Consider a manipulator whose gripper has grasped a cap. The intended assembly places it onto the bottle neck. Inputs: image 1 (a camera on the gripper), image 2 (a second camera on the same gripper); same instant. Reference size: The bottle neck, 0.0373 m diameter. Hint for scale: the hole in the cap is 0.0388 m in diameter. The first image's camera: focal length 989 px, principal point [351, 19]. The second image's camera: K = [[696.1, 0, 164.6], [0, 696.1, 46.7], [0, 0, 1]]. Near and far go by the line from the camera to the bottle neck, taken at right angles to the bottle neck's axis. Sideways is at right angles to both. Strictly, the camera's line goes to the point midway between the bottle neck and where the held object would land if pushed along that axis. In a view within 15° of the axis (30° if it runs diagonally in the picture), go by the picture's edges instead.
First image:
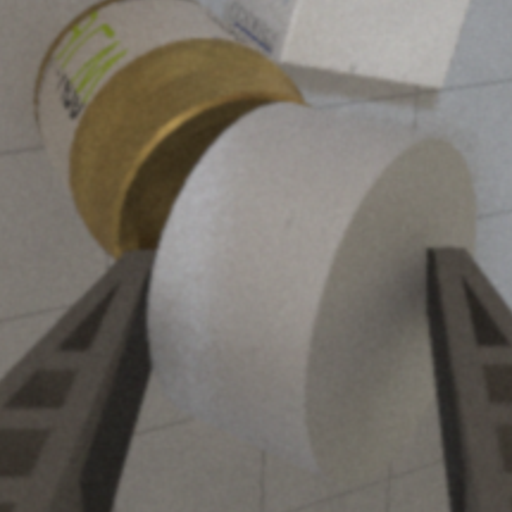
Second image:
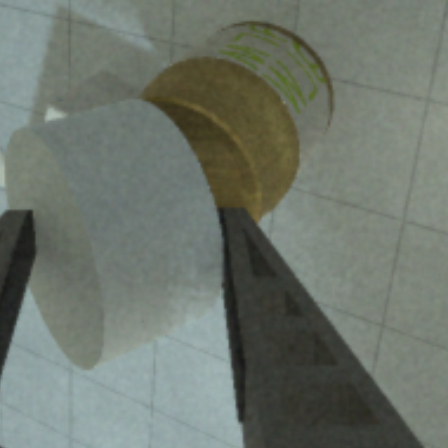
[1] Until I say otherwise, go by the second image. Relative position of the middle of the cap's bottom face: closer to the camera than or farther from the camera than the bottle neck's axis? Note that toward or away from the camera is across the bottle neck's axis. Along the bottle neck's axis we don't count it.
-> closer
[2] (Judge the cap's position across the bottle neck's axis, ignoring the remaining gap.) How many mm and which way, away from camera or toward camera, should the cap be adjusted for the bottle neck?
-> 1.7 mm away from the camera.
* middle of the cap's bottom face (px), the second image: [158, 207]
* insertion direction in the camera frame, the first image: [-0.45, -0.28, 0.85]
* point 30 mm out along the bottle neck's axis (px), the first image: [328, 323]
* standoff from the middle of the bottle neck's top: 11.1 mm
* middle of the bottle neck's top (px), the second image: [175, 181]
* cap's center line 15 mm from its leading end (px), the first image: [349, 288]
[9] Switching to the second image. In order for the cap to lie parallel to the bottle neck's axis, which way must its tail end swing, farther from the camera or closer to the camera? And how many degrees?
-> 20° closer
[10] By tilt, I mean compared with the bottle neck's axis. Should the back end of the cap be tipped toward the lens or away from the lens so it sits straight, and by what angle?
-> Toward the lens, 20°
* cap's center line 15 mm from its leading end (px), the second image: [88, 232]
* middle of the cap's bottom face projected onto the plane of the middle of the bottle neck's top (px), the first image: [227, 220]
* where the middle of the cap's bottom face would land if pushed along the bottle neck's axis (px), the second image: [183, 180]
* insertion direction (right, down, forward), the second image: [0.45, -0.30, 0.84]
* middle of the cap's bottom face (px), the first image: [256, 256]
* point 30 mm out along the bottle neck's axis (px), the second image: [98, 262]
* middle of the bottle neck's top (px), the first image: [239, 212]
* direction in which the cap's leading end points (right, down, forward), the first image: [-0.85, -0.15, 0.51]
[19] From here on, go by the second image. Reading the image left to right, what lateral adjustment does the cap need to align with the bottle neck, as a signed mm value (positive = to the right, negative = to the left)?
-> -1.0 mm
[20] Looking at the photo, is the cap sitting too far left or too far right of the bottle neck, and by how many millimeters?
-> Too far right, 1.0 mm
